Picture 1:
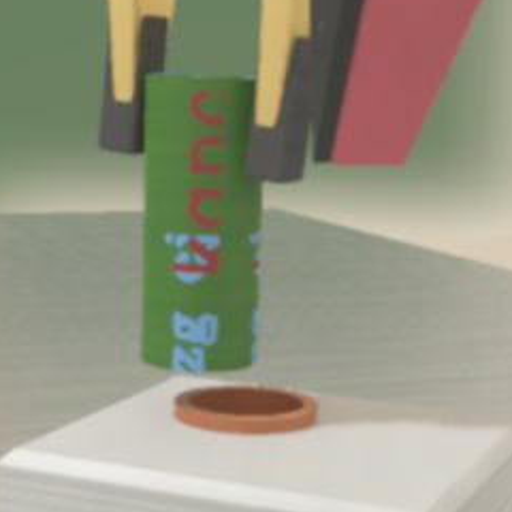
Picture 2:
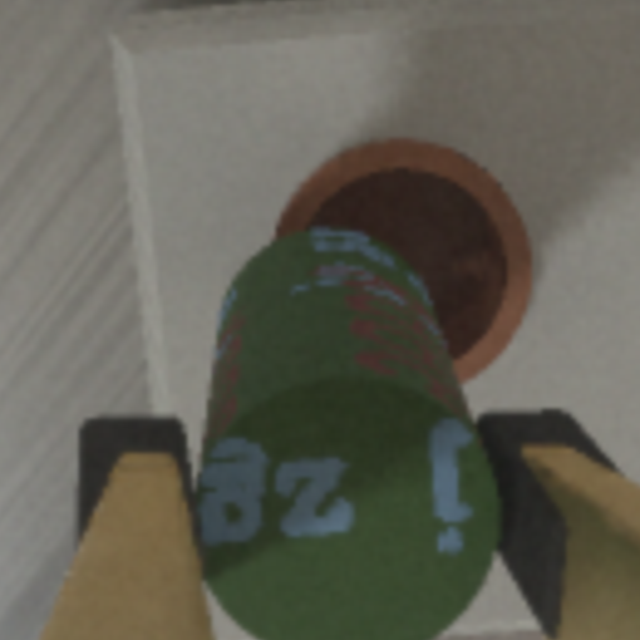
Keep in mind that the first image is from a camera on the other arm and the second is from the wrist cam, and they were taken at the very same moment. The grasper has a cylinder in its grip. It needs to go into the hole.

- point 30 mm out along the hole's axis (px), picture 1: x=252, y=213
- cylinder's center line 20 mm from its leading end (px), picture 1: x=202, y=233
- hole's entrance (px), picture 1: x=245, y=401
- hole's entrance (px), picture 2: x=401, y=273
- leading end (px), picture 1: x=198, y=359

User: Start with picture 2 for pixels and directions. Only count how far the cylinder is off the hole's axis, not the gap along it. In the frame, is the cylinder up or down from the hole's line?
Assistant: It's down from the line in the frame.

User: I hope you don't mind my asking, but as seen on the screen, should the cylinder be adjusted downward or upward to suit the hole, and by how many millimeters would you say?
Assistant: Upward, 4.0 mm
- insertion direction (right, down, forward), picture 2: [0.09, -0.34, 0.94]
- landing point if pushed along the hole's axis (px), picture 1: x=197, y=400
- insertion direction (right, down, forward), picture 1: [-0.03, 0.98, 0.21]
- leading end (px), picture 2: x=326, y=335
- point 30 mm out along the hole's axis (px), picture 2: x=432, y=368
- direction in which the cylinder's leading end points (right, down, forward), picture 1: [-0.03, 0.98, 0.21]

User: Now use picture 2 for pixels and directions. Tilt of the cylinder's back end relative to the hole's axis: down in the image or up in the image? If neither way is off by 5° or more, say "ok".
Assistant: ok
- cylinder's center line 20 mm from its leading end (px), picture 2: x=334, y=405
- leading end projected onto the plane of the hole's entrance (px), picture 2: x=324, y=316
